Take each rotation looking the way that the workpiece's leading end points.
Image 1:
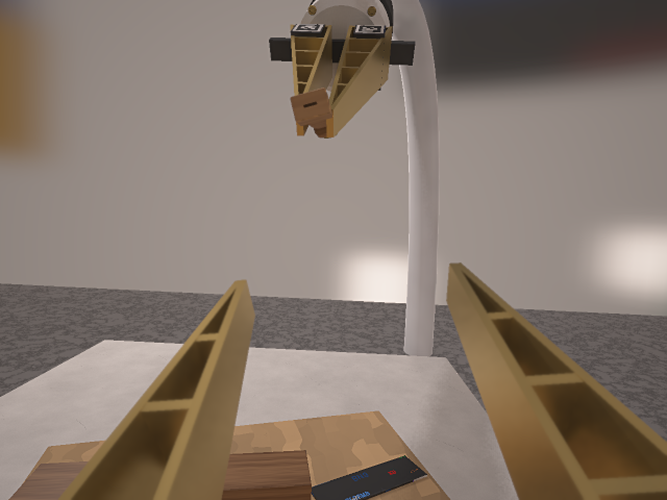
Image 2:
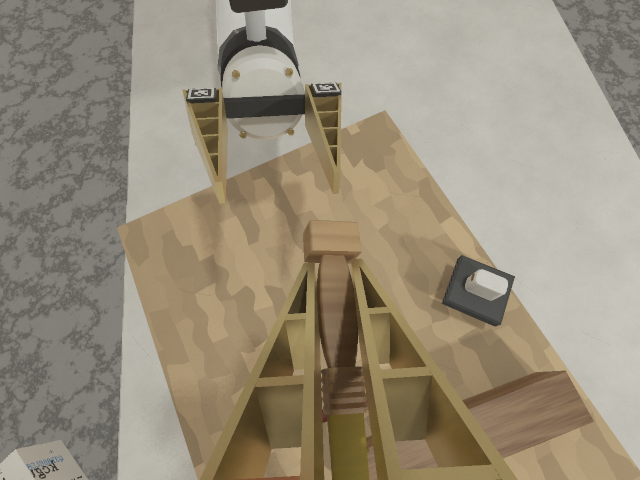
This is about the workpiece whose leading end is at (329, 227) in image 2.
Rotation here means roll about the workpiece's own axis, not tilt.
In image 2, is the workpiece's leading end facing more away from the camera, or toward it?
Away
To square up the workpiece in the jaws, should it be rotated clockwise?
No
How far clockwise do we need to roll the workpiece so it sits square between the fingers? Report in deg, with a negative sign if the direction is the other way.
-17
